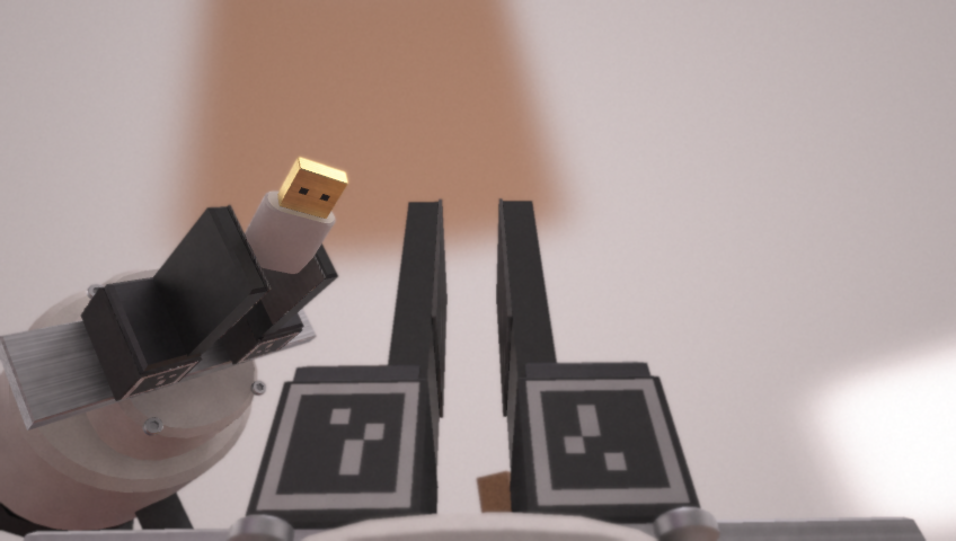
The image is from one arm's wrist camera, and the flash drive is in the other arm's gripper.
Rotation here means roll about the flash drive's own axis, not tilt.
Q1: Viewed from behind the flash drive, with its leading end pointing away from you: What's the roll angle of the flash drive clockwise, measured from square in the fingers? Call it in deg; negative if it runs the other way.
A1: -27

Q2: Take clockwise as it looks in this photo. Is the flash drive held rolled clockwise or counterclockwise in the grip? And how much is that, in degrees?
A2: 27° clockwise

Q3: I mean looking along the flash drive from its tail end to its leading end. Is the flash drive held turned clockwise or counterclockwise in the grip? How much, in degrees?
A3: 27° counterclockwise
